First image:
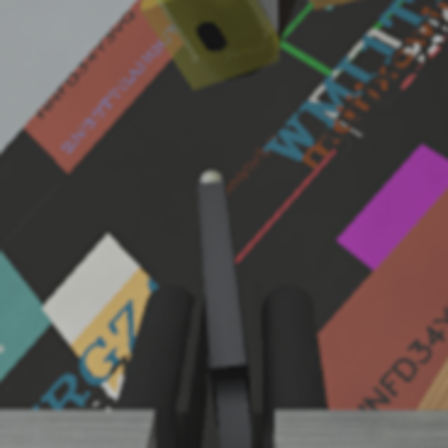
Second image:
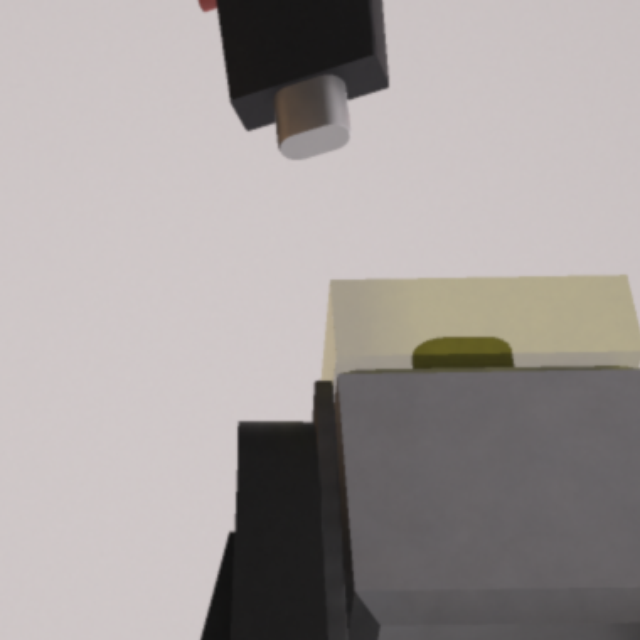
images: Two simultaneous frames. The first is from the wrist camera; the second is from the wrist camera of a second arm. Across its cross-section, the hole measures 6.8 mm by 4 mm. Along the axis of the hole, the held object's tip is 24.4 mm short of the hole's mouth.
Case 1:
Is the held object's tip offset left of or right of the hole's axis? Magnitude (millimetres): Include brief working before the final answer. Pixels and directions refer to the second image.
Leading end at (314, 142), hole at (461, 355)
Gap along the axis ≈ 24.4 mm
Pushed straight in, it lands at (333, 385)
Its miss has a component of 130.3 px left
Scale that way ≈ 14.56 px/mm
Offset = 130.3 / 14.56 = 8.9 mm
=> Left, 8.9 mm
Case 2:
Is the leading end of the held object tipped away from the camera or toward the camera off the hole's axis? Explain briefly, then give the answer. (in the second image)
Leading end at (314, 142)
10 mm back along its center line: (304, 51)
If it were straight, that would be at (308, 59)
The difference has a component of 9.2 px toward the camera
At about 9.32 px/mm, that's 9.2 / 9.32 = 1.0 mm
Its rear end leans asin(1.0 / 10) = 6° that way, so its leading end points away from the camera
=> Away
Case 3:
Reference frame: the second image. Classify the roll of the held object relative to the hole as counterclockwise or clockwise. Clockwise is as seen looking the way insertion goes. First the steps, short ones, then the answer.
Across its leading end, its midline runs from (279, 153) to (350, 131)
Matched to the hole, that would run from (277, 144) to (352, 141)
So it's rolled about 22° clockwise
=> Clockwise
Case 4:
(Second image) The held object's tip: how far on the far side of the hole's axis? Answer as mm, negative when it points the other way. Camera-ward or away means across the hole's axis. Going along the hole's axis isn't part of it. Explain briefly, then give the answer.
The second image: leading end at (314, 142), hole at (461, 355)
The first image: leading end at (211, 183), hole at (211, 36)
Let g be the gap along the axis, d the offset away from the second image's camera, and s the offset to the right in the second image
s ≈ -8.9 mm
In the second image it looks 18.6 mm out along the axis: 0.8 g - 0.61 d - 0.03 s = 18.6
In the first image it looks 1.1 mm across the axis (right is positive): -0.95 d - 0.32 s = 1.1
Solving: g = 24.3 mm, d = 1.8 mm
=> +1.8
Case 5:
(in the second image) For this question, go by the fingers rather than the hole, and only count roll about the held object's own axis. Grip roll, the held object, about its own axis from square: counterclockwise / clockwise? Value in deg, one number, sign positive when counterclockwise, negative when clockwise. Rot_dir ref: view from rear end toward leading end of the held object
+2
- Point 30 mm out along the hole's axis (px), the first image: (205, 170)
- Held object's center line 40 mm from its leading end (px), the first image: (233, 406)
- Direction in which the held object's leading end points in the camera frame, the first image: [-0.10, -0.77, 0.63]
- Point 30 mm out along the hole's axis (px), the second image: (419, 62)
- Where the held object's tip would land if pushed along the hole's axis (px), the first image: (215, 77)
